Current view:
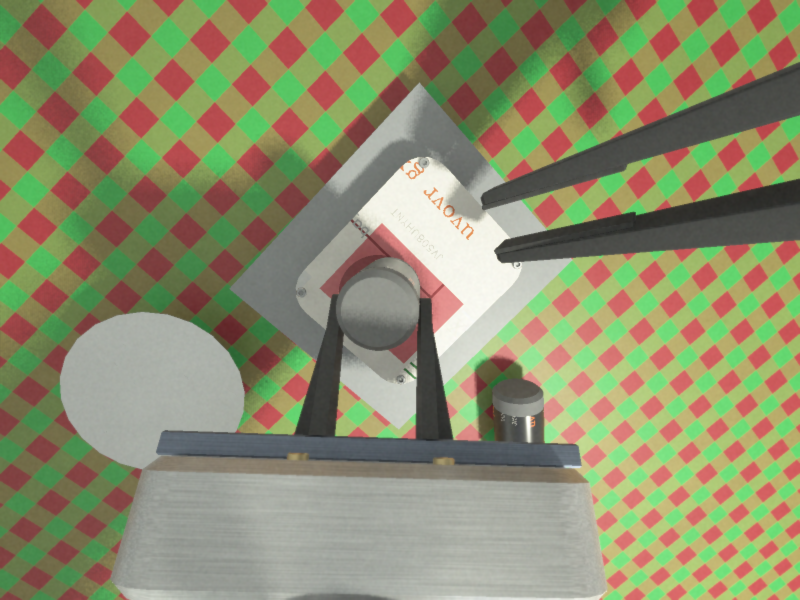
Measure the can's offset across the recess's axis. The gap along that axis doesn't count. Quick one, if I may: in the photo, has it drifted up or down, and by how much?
Up, 3.8 mm
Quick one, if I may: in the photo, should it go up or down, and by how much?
Down, 3.8 mm
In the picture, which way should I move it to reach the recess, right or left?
left
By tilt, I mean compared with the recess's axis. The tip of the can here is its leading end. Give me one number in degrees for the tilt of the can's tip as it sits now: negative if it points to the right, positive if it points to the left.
-9°
